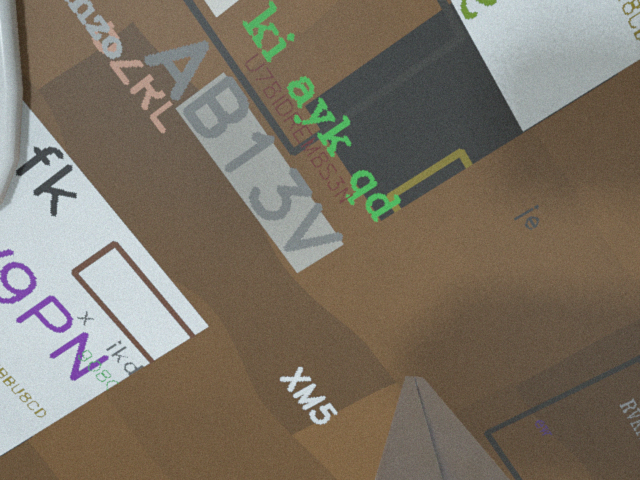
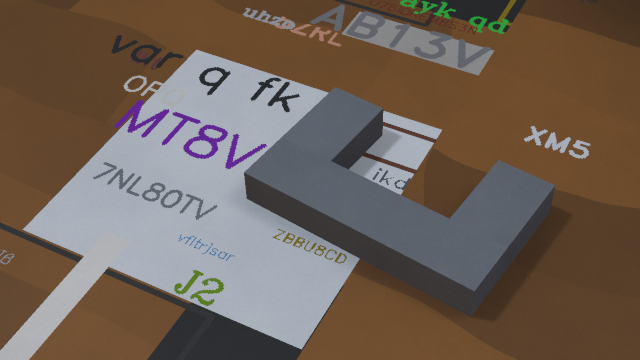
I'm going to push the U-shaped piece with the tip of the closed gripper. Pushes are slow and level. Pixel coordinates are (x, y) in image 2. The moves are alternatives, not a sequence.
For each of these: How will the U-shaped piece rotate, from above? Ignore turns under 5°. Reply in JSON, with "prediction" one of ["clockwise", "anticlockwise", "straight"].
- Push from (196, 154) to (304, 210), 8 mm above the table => {"prediction": "anticlockwise"}
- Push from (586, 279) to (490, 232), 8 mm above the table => {"prediction": "straight"}
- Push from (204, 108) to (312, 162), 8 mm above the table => {"prediction": "straight"}
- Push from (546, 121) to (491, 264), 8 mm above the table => {"prediction": "clockwise"}
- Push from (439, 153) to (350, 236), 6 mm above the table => {"prediction": "straight"}
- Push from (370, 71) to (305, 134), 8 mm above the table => {"prediction": "anticlockwise"}
